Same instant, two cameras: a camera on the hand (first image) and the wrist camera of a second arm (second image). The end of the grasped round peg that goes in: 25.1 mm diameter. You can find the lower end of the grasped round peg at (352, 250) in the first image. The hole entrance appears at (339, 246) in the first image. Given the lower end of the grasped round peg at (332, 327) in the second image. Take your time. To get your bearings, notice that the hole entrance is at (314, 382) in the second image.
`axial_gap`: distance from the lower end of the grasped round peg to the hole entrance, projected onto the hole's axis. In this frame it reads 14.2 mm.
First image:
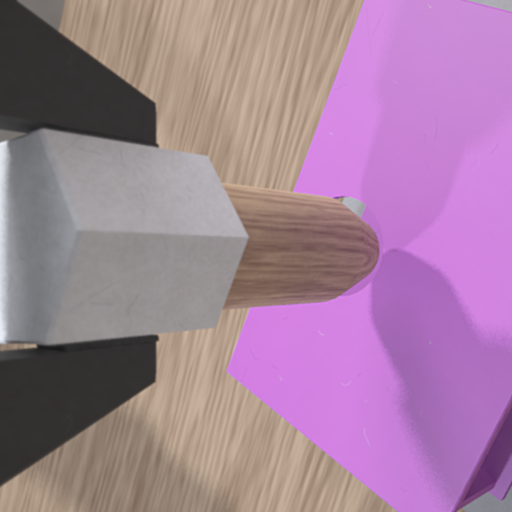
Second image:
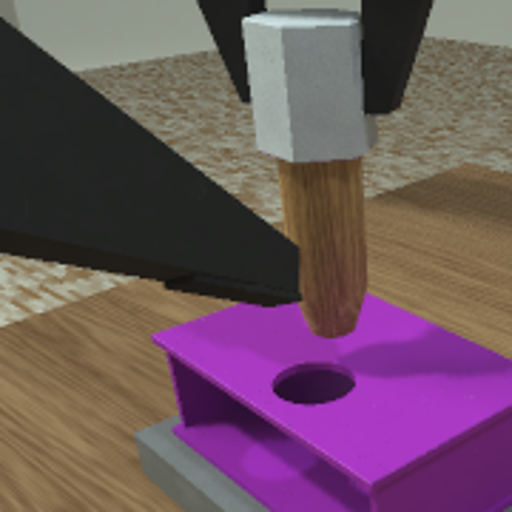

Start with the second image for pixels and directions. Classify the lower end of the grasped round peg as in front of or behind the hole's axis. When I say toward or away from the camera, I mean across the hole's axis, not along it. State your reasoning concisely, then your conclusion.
The second image: tip at (332, 327), hole at (314, 382)
The first image: tip at (352, 250), hole at (339, 246)
Let g be the gap along the axis, d the offset away from the second image's camera, and s the offset to the right in the second image
s ≈ 7.8 mm
In the second image it looks 17.9 mm out along the axis: 0.86 g + 0.5 d - 0.01 s = 17.9
In the first image it looks -3.3 mm out along the axis: 0.57 g - 0.71 d - 0.42 s = -3.3
Solving: g = 14.2 mm, d = 11.5 mm
Final answer: Behind
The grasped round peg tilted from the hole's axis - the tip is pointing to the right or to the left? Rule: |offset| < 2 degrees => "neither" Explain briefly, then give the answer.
Tip at (332, 327)
50 mm back along its center line: (321, 176)
If it were straight, that would be at (321, 176)
The difference has a component of 0.0 px to the right
At about 3.35 px/mm, that's 0.0 / 3.35 = 0.0 mm
Its rear end leans asin(0.0 / 50) = 0° that way
Final answer: neither
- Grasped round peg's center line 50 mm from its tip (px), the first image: (211, 246)
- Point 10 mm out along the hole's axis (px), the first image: (318, 245)
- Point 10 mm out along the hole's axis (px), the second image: (311, 356)
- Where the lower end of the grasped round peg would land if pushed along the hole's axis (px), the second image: (335, 364)
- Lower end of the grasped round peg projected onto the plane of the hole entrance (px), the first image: (382, 250)
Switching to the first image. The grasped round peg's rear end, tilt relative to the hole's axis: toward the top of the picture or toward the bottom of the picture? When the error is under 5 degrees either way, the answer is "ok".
ok
